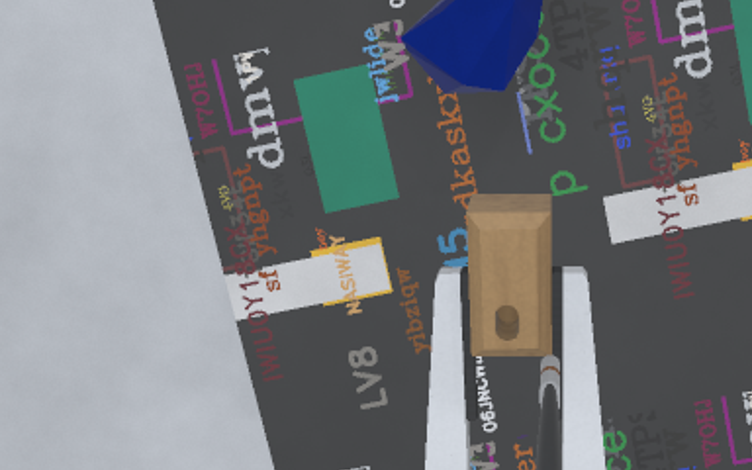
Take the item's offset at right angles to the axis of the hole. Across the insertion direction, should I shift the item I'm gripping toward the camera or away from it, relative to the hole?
I should shift it toward the camera.

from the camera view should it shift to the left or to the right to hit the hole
to the left

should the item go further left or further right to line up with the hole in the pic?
further left

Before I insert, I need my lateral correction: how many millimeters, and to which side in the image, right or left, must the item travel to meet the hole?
8 mm, left
